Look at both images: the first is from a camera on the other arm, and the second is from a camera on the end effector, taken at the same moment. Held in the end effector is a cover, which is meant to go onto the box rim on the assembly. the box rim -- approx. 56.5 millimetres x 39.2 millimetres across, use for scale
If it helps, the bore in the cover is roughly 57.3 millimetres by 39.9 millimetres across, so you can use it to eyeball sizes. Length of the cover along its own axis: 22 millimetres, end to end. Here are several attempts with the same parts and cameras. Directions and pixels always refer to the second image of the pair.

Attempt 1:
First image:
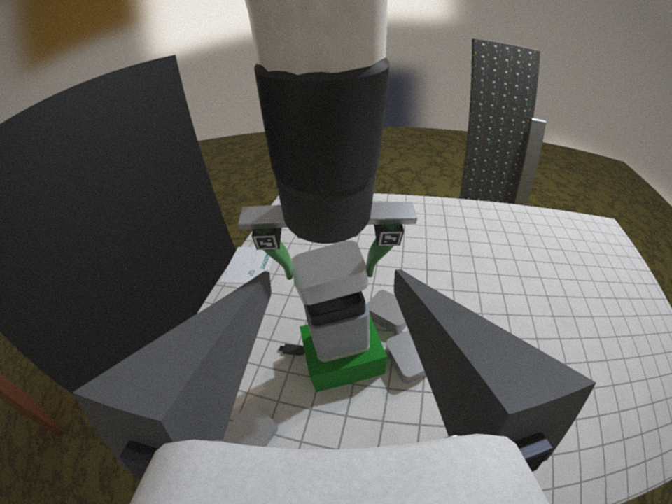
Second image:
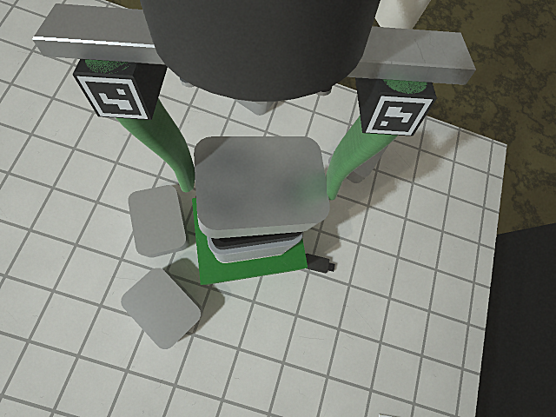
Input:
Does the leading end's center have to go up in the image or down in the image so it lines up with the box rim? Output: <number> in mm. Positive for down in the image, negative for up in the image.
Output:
2.7
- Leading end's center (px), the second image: [256, 193]
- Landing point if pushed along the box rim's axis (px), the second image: [253, 205]
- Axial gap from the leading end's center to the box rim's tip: 26.0 mm

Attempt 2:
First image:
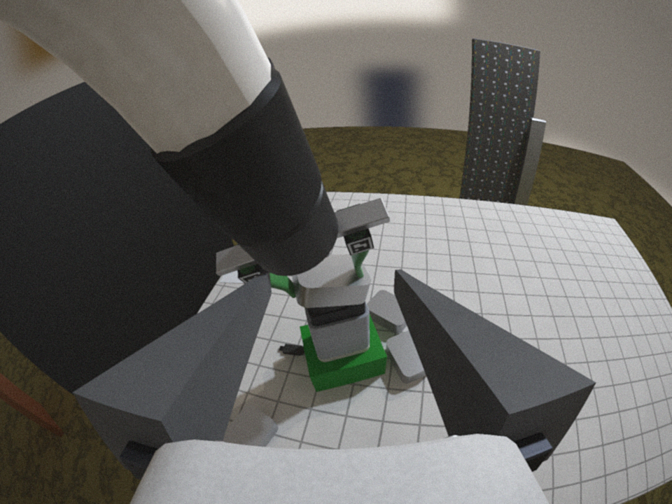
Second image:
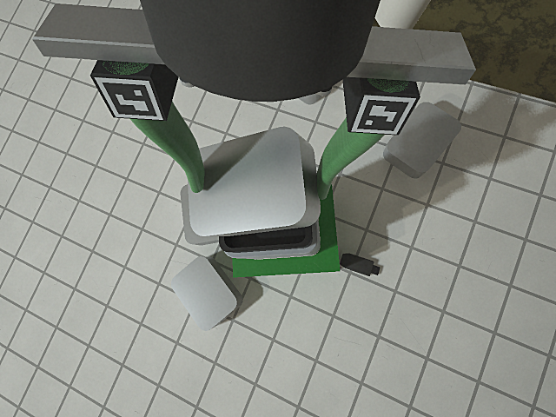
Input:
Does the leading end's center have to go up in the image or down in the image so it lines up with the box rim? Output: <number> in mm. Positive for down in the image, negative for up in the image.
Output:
11.2
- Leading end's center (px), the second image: [262, 190]
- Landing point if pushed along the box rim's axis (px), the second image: [270, 198]
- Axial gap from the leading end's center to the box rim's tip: 24.2 mm
